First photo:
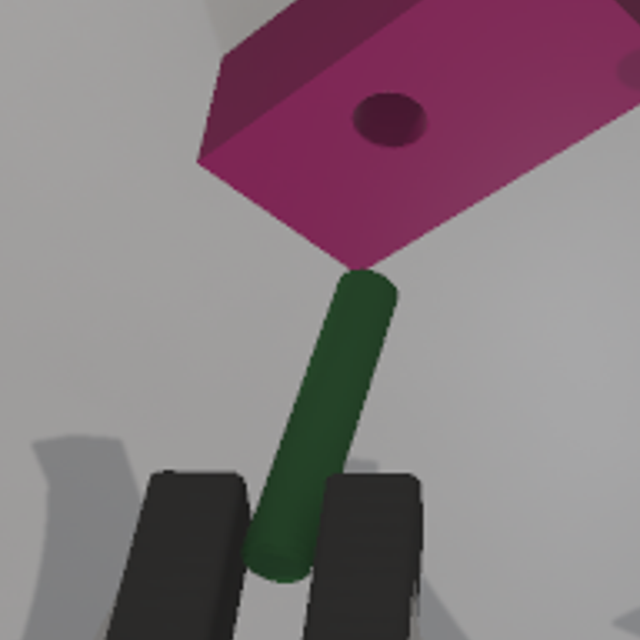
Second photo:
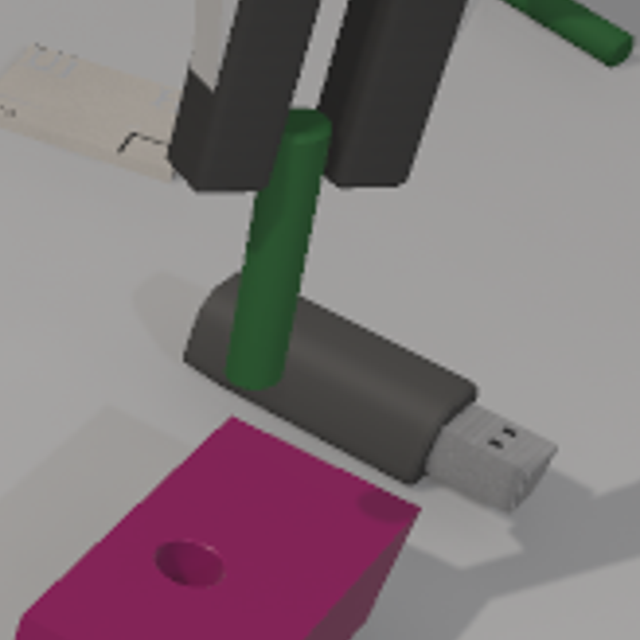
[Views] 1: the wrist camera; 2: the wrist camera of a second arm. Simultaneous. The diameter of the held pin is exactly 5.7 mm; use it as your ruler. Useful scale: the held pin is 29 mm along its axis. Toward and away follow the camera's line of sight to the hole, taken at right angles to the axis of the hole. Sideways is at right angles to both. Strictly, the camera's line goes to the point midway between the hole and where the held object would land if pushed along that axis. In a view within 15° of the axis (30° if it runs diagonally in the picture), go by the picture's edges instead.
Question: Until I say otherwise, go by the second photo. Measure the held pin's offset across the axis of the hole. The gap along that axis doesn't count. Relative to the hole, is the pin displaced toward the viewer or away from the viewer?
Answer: Away from the viewer

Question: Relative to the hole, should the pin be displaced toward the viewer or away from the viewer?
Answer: Toward the viewer

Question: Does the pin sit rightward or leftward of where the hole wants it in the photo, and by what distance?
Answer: Leftward, 1.0 mm

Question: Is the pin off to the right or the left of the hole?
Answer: It's off to the left.

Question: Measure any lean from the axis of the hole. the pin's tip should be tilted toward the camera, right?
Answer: yes

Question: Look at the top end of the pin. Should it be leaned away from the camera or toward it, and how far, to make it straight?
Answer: Away from the camera, 6 degrees

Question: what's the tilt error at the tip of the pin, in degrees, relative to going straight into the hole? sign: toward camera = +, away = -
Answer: -6°

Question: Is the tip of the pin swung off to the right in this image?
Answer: Yes.
